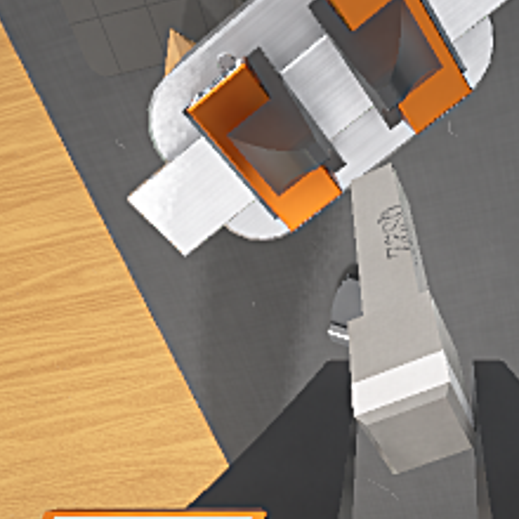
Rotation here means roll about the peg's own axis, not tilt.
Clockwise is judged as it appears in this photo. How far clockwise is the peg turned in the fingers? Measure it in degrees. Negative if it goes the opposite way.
-21.2
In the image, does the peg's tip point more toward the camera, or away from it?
Away
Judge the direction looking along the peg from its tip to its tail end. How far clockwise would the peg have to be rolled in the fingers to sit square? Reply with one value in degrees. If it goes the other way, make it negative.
-21.2
